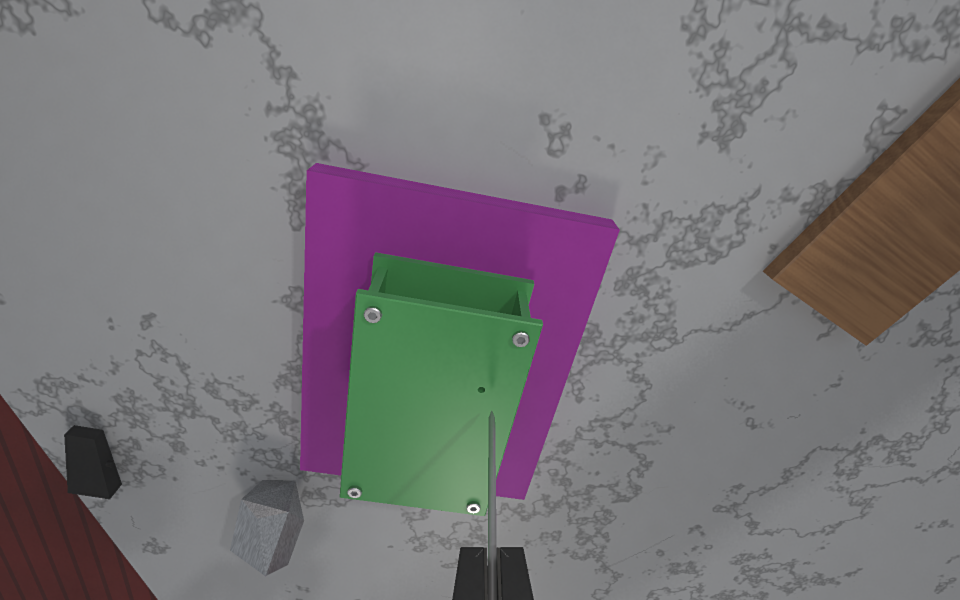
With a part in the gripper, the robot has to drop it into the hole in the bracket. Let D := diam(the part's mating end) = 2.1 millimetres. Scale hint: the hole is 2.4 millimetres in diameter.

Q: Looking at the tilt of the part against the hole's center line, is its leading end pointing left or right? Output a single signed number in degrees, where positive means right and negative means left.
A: 1
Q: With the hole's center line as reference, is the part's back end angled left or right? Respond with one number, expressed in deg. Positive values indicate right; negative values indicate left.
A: -1
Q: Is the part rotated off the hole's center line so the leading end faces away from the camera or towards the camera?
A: towards
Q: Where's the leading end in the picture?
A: (491, 410)
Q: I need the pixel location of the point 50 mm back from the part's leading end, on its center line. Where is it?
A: (492, 570)
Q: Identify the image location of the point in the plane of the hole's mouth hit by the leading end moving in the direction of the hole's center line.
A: (491, 402)
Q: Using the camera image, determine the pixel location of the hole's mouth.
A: (481, 389)
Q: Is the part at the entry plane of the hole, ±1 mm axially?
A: no
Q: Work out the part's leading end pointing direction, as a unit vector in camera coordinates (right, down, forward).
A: [0.02, -0.53, 0.85]
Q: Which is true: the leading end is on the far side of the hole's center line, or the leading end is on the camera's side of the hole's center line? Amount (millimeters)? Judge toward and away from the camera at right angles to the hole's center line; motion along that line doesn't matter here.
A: far side, 5.1 mm
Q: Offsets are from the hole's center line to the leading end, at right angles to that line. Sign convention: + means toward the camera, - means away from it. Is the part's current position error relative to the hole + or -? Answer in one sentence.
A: The error is -.
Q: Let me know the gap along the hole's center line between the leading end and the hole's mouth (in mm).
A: 4.1 mm
